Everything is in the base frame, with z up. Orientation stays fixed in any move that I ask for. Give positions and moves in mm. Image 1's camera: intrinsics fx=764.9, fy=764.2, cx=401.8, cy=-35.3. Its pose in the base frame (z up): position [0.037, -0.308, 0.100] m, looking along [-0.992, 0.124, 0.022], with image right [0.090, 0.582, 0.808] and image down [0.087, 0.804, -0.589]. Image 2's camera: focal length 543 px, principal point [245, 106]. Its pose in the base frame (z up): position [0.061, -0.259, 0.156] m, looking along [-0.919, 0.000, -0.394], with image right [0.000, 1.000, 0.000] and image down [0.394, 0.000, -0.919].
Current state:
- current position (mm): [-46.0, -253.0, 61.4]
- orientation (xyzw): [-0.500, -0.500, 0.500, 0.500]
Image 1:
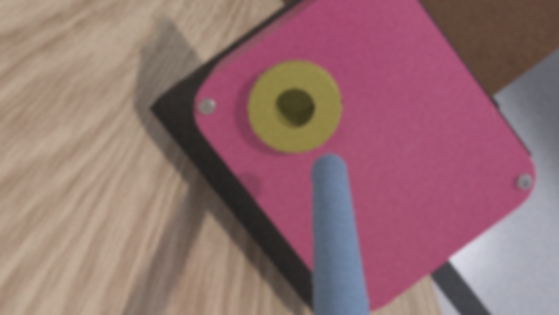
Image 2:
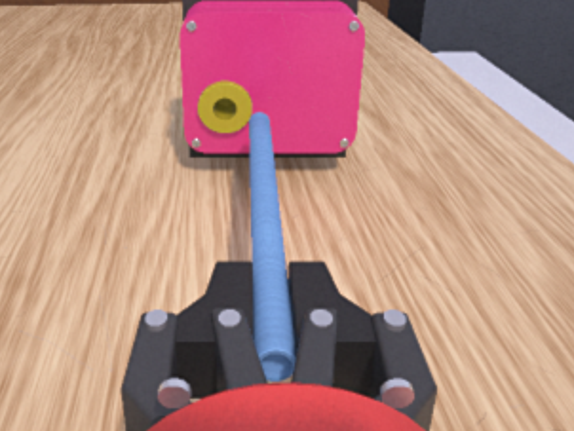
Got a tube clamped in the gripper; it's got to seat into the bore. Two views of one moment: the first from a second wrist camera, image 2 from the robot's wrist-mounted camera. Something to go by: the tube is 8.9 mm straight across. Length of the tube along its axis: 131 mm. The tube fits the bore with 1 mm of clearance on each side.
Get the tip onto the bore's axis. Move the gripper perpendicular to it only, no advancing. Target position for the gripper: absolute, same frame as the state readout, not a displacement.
[-46.0, -268.3, 61.4]

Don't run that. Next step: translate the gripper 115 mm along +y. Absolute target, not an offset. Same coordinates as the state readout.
[-46.0, -138.0, 61.4]
